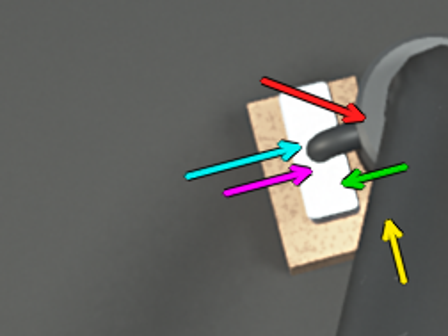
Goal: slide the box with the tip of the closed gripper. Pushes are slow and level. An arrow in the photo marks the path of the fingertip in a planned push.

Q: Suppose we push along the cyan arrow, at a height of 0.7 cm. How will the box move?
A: It slides, and turns clockwise by about 20° (seen from above).
